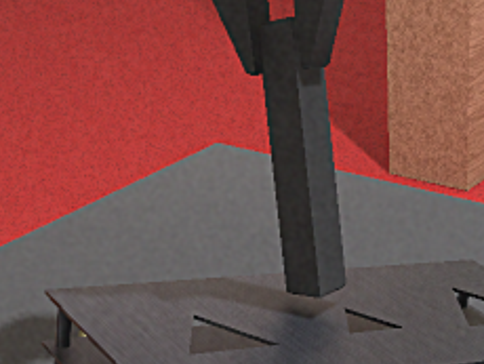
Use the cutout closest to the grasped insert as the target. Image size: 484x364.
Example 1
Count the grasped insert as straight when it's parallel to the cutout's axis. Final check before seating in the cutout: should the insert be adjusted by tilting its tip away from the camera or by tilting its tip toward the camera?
It should be adjusted by tilting its tip 10° away from the camera.
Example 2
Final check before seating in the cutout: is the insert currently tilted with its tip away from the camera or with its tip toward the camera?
It is tilted with its tip 10° toward the camera.
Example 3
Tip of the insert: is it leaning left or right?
Right.
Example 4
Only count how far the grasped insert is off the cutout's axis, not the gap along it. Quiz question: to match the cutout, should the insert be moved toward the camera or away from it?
Toward it
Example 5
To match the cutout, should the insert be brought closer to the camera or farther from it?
Closer
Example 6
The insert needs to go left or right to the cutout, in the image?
Right
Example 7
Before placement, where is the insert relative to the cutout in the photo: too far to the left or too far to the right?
It's too far to the left.
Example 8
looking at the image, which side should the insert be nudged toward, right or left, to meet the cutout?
right
